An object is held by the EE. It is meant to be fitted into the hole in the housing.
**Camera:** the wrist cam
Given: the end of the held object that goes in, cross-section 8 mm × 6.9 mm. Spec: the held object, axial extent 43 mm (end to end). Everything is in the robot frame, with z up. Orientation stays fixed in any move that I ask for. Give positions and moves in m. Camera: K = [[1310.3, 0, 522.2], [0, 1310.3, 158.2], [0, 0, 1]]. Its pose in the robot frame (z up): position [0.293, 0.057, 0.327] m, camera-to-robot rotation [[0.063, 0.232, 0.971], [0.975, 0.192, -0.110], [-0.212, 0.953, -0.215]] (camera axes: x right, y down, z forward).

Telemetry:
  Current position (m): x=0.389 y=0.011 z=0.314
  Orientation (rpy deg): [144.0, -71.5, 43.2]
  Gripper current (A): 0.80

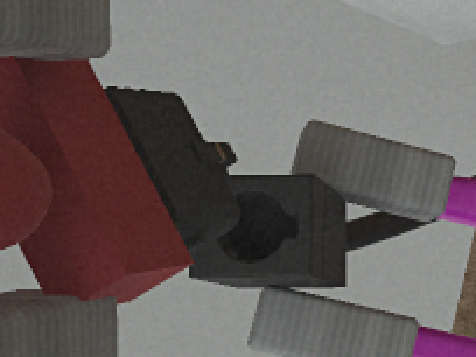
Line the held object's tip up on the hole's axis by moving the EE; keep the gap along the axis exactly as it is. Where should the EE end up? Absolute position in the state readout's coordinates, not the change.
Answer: x=0.389 y=0.013 z=0.317
